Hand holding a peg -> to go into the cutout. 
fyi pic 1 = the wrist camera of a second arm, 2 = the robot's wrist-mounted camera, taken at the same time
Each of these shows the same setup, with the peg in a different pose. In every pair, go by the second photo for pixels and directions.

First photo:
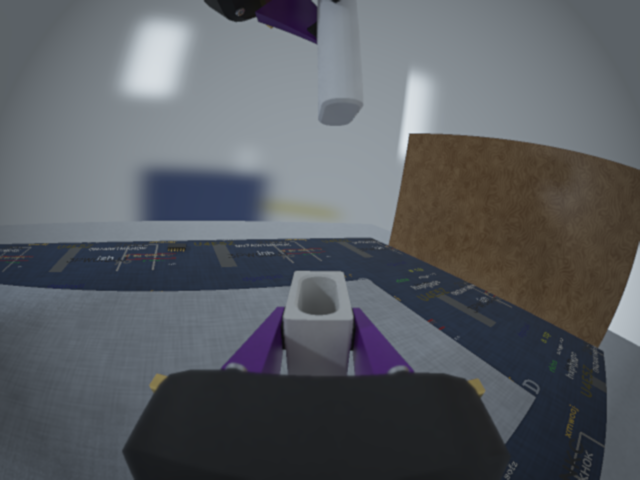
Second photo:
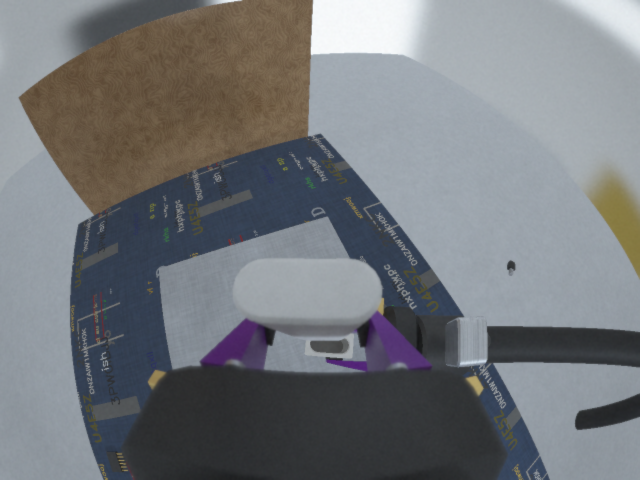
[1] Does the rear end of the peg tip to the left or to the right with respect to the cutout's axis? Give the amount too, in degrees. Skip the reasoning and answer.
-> 4.1° left
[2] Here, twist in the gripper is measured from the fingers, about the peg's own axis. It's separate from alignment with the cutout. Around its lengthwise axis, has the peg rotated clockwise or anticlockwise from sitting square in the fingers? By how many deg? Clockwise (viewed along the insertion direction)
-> 0.0°
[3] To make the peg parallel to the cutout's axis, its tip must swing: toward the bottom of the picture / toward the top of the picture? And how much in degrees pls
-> 0.9° down
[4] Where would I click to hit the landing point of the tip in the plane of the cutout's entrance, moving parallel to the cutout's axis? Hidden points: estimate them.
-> (318, 335)

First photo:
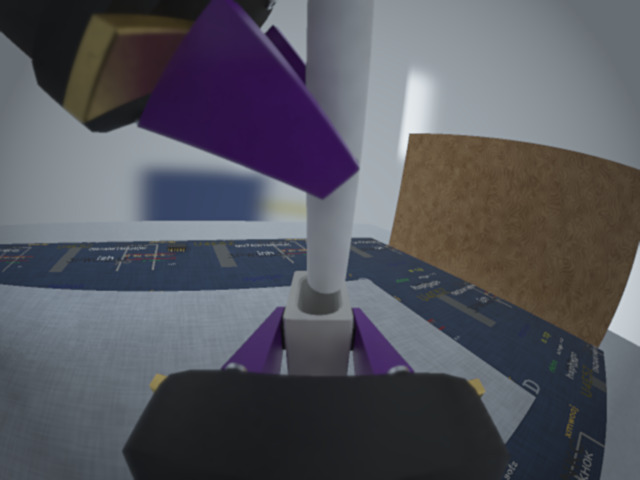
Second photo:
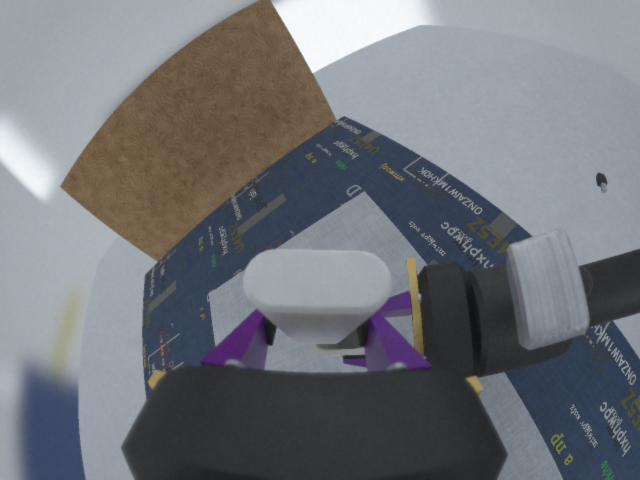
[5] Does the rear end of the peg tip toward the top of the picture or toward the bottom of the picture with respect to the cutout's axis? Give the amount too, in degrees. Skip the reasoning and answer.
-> 6.3° up
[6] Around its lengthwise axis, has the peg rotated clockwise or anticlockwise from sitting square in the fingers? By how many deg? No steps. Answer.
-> 0.0°
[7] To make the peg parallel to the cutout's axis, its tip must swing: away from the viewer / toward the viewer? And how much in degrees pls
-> 25.9° toward
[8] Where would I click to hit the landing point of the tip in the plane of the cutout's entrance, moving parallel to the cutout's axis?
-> (321, 333)

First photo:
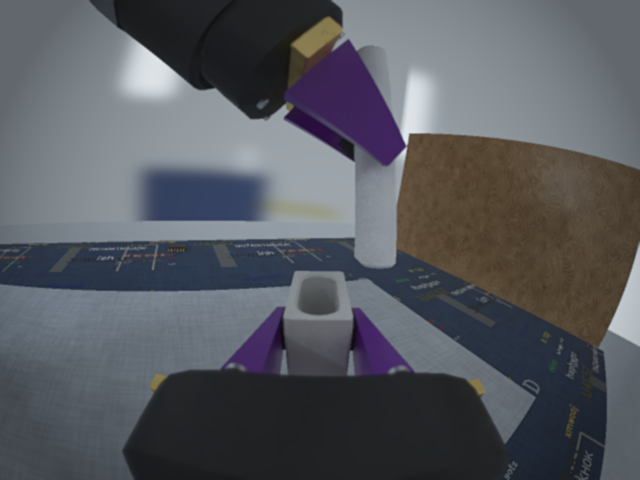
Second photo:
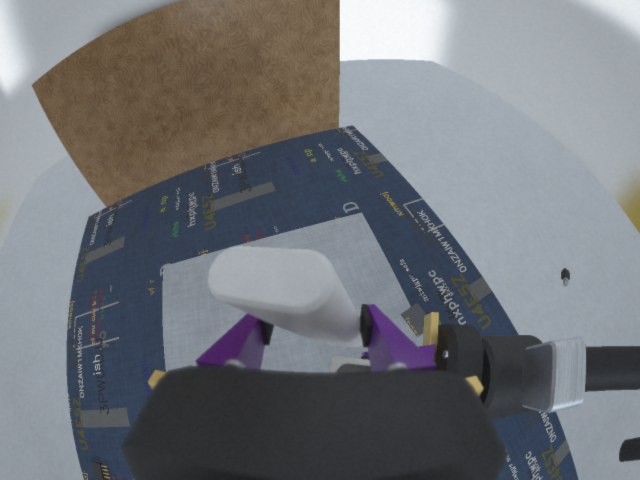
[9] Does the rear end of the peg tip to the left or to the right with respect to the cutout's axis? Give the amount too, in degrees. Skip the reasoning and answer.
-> 10.6° left
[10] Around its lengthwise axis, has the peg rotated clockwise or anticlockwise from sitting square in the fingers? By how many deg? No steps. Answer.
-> 8.9° clockwise
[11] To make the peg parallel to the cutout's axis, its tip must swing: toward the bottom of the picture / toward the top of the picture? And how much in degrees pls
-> 1.0° up
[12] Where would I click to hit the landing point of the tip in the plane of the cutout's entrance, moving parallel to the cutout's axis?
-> (339, 334)
